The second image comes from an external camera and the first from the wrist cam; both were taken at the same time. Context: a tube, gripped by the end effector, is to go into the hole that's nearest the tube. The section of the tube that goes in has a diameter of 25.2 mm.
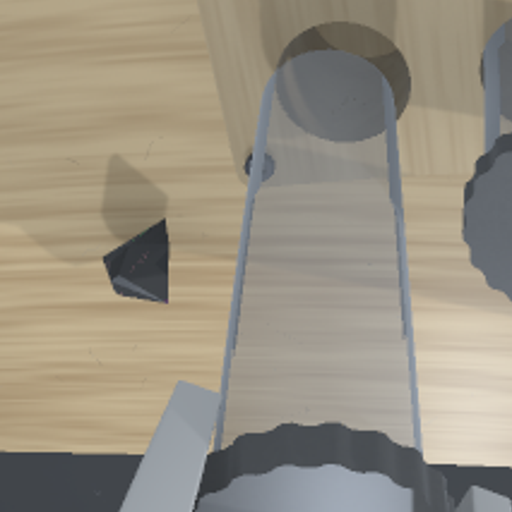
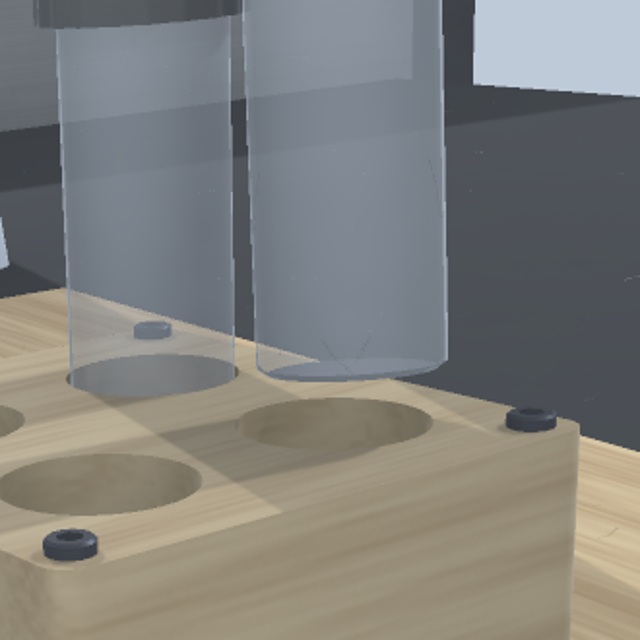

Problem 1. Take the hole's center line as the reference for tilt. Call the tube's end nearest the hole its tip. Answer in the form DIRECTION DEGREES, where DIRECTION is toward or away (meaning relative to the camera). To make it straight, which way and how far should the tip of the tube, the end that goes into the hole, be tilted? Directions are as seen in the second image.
away 6
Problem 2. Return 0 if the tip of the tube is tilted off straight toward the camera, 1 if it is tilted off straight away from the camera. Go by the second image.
0
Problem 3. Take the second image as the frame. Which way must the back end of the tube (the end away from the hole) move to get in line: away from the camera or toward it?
Toward it
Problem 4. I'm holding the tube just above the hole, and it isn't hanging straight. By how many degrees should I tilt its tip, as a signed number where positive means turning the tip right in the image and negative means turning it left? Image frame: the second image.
-2°
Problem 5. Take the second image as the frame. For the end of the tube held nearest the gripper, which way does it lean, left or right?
left
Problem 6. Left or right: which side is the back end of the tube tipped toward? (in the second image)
Left
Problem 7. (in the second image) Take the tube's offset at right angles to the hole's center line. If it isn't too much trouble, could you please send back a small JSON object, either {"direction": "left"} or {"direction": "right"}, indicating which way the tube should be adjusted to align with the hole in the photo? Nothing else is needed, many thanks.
{"direction": "left"}
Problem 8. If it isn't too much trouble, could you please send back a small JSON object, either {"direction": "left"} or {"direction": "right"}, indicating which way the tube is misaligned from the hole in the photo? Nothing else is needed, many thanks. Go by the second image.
{"direction": "right"}
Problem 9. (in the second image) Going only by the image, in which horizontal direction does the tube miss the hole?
Rightward
